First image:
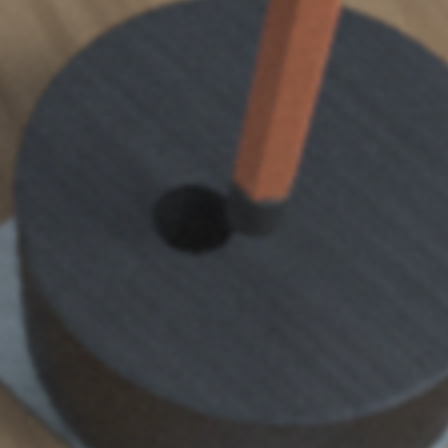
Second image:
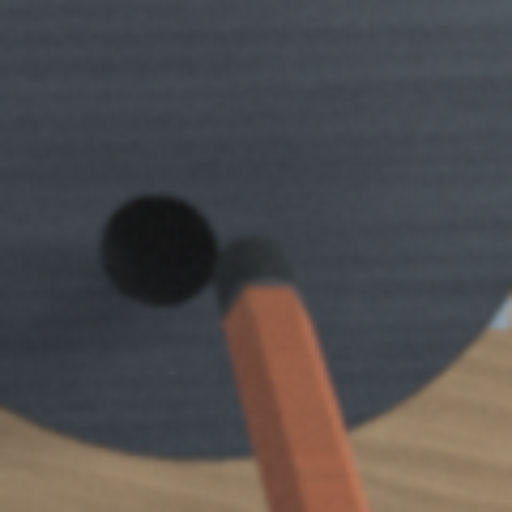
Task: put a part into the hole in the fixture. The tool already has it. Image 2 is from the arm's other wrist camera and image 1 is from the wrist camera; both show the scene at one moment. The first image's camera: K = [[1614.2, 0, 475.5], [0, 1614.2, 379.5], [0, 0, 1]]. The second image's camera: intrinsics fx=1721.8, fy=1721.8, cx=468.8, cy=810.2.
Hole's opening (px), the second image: (159, 251)
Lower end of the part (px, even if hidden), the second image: (253, 271)
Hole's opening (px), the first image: (194, 219)
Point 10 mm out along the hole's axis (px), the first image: (198, 180)
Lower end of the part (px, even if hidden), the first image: (254, 215)
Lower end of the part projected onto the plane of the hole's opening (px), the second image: (248, 232)
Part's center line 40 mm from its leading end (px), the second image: (310, 480)
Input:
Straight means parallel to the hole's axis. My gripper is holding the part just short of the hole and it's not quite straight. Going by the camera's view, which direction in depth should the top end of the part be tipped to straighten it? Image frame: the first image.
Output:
Away from the camera
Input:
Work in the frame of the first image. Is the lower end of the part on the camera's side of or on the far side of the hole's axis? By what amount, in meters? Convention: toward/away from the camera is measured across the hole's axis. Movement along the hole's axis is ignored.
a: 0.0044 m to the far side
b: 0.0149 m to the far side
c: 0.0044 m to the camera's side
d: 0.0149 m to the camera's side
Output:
c
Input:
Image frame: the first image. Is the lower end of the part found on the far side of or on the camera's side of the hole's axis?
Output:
Camera's side
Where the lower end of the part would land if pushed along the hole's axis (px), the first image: (248, 252)
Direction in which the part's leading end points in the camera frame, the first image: [-0.24, 0.39, 0.89]
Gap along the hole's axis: 0.0099 m
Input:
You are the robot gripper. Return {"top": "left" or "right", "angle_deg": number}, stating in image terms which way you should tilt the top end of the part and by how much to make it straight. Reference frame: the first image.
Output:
{"top": "left", "angle_deg": 2.0}
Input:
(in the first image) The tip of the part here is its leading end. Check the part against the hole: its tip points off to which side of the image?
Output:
Left
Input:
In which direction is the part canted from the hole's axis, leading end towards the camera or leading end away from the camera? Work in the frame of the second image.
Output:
Towards
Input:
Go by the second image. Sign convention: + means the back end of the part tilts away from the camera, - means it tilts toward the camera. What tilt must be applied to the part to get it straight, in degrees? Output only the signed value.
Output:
-1.5
